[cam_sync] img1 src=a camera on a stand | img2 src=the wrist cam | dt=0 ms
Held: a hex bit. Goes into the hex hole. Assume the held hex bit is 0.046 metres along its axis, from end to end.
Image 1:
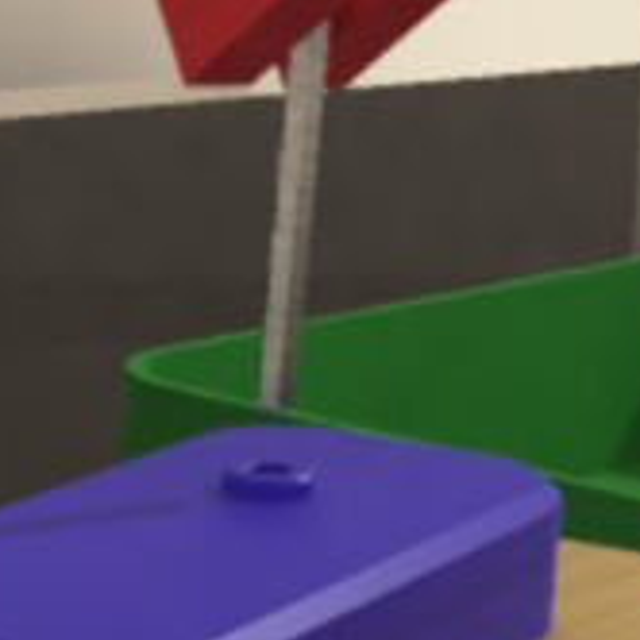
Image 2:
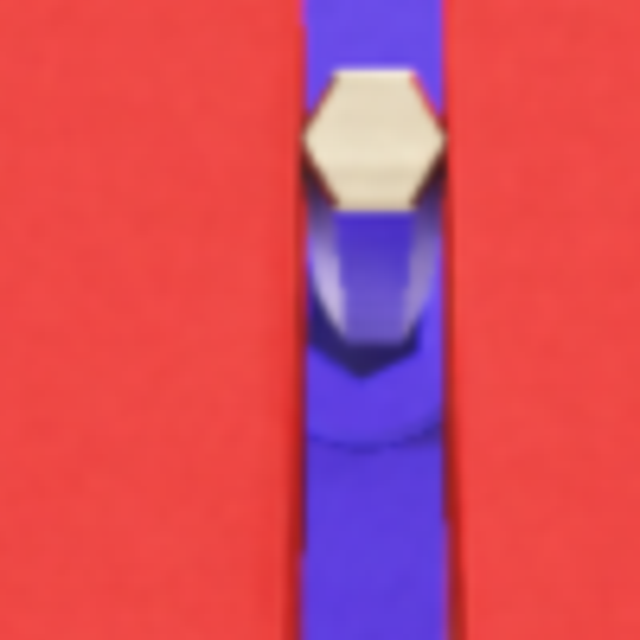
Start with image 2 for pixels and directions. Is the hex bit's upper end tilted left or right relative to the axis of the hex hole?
Left

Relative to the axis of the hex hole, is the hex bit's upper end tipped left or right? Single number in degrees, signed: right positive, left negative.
-2.4

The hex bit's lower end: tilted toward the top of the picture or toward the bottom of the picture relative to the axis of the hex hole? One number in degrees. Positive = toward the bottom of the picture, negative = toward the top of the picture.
-1.2

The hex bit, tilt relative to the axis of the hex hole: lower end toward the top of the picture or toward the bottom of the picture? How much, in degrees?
1.2° up

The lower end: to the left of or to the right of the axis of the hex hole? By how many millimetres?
0.0 mm

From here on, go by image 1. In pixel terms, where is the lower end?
[274, 406]

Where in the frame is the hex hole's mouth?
[269, 468]

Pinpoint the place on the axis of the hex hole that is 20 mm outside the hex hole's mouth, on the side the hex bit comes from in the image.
[285, 236]

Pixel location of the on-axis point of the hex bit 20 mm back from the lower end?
[296, 173]

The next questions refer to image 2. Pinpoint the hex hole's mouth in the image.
[367, 312]

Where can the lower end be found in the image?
[374, 290]

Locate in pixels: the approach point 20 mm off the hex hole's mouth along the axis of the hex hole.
[397, 248]

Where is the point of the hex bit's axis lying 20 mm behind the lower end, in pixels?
[374, 238]

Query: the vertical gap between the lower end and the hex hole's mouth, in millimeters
5.4

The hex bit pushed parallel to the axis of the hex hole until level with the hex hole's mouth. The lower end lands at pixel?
[367, 306]

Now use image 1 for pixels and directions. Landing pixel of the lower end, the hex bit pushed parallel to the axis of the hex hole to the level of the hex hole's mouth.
[270, 468]

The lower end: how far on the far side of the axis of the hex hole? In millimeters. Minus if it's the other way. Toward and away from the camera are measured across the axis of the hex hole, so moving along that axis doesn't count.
-0.1
